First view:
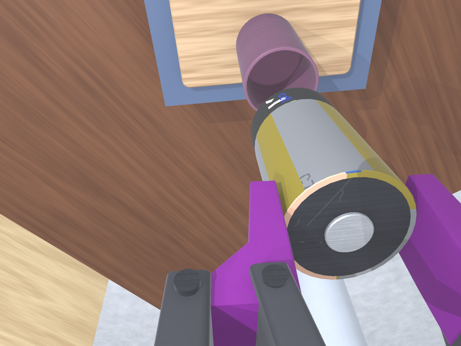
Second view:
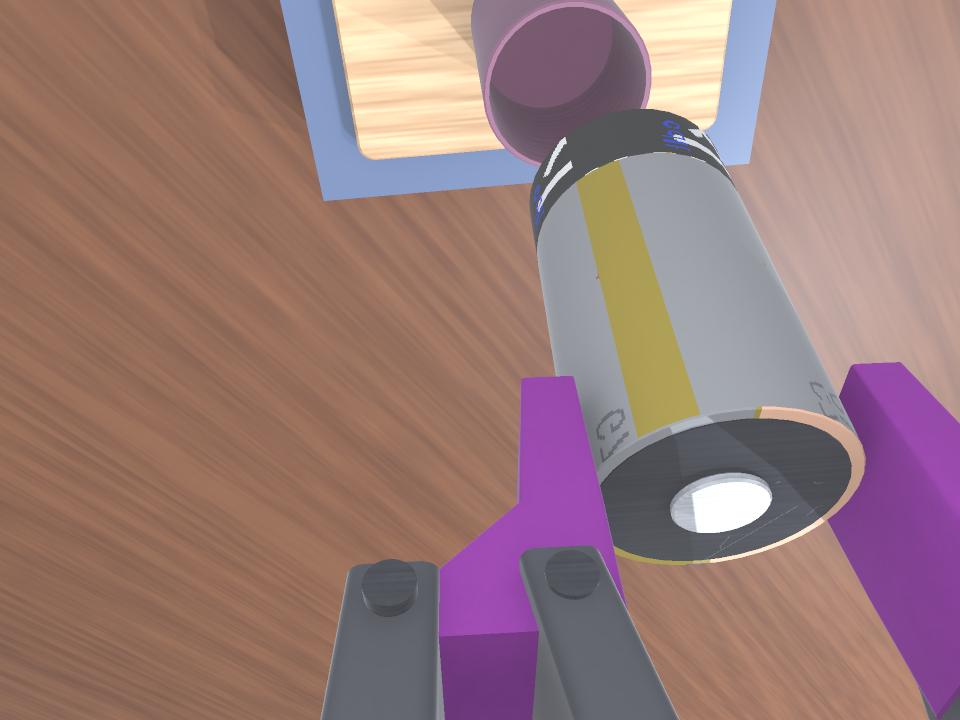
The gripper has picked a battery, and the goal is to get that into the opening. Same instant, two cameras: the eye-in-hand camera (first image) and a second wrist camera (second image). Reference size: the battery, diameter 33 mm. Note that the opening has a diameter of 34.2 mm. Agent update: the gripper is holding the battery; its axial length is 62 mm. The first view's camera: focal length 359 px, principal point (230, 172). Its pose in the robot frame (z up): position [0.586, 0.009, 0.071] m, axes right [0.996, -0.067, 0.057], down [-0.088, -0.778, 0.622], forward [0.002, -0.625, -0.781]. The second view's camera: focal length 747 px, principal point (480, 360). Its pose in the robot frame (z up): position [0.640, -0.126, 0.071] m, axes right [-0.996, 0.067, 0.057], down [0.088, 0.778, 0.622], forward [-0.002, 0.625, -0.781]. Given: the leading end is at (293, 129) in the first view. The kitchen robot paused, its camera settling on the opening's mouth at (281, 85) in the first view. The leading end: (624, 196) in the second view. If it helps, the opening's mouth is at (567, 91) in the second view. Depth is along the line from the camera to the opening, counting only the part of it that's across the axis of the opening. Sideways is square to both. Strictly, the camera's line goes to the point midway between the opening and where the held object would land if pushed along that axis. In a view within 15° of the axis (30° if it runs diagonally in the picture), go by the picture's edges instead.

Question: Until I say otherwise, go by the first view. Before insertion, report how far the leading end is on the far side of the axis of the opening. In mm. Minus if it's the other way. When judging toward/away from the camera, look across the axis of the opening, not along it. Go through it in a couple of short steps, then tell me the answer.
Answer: The first view: leading end at (293, 129), opening at (281, 85)
The second view: leading end at (624, 196), opening at (567, 91)
Let g be the gap along the axis, d the offset away from the first view's camera, and s the offset to the right in the first view
s ≈ -2.0 mm
In the first view it looks 17.2 mm out along the axis: 0.46 g + 0.89 d + 0.01 s = 17.2
In the second view it looks 19.9 mm out along the axis: 0.36 g - 0.93 d - 0.06 s = 19.9
Solving: g = 44.9 mm, d = -3.9 mm
Final answer: -3.9
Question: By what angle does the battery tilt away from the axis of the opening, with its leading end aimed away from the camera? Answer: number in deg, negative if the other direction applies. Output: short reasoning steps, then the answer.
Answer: If it were straight, the battery would be seen about 34° from end-on
It's seen about 27° from end-on
Its tail end leans 34 - 27 = 7° towards the camera, so its leading end points away from the camera
Final answer: +7
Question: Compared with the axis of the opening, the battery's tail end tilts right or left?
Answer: Right
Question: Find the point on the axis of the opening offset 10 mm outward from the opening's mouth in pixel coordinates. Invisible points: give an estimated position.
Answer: (285, 94)
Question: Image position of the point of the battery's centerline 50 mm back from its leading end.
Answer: (333, 204)
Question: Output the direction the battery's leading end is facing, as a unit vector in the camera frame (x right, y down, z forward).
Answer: [-0.06, -0.50, 0.86]
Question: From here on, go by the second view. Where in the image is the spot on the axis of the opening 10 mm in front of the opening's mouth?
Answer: (574, 107)
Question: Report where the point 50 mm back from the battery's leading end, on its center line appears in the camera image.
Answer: (695, 424)
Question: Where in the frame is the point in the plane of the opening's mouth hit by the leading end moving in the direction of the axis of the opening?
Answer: (581, 103)
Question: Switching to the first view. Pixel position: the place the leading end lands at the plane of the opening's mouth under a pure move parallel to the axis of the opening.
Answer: (275, 80)
